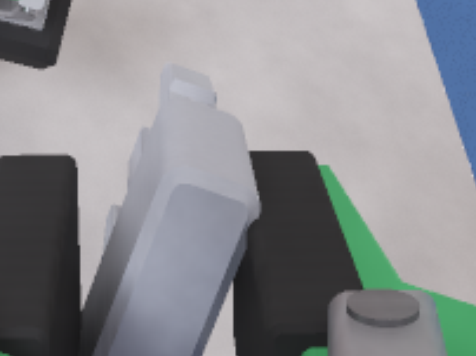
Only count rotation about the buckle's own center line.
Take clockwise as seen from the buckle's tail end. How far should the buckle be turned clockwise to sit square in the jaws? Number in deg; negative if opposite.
-21
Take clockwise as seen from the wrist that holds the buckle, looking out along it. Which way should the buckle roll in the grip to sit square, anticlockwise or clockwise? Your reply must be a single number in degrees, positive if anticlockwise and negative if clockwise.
21
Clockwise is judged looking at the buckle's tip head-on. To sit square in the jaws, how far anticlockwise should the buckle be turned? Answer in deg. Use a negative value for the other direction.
-21
